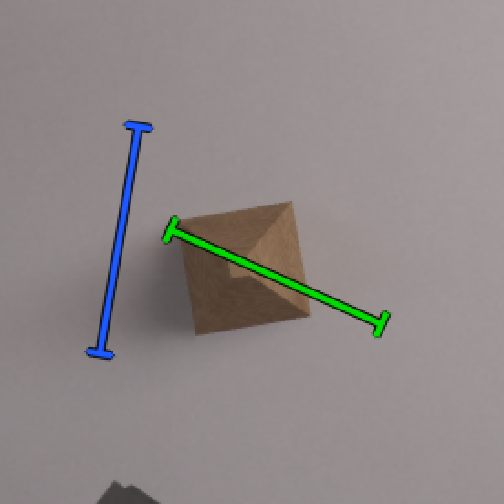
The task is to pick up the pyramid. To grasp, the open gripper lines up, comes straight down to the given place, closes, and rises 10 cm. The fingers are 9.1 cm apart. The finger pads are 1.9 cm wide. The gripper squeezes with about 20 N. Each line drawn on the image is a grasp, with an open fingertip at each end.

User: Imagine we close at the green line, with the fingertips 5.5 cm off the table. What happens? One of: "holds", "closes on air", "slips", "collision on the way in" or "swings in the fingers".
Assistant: holds
